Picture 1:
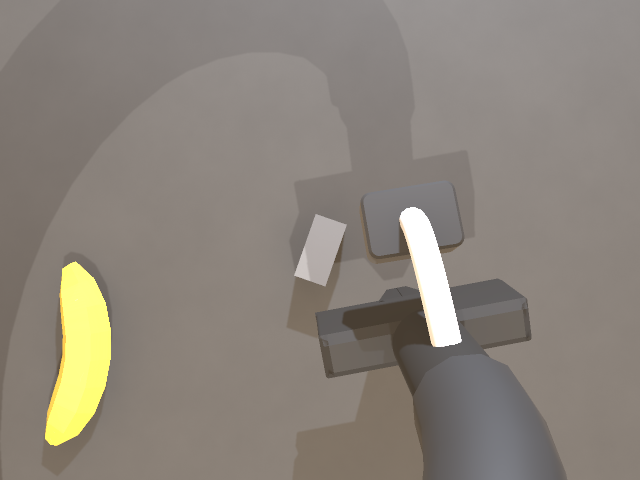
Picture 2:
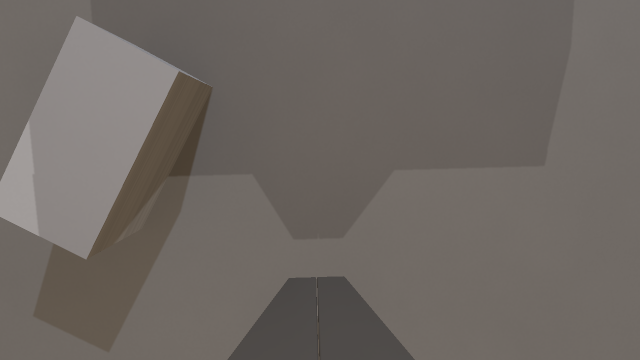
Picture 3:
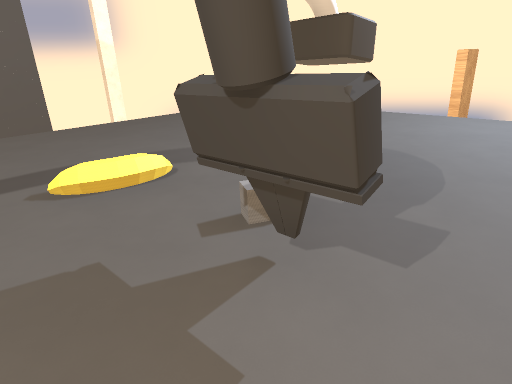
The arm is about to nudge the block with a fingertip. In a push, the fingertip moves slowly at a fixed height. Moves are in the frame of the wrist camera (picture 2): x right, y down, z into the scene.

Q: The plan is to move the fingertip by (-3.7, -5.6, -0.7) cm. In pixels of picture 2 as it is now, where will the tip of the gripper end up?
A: (164, 64)

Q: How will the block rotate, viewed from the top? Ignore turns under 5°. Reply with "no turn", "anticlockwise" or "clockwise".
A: anticlockwise

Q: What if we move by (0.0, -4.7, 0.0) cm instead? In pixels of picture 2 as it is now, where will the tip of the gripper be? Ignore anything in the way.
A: (316, 107)
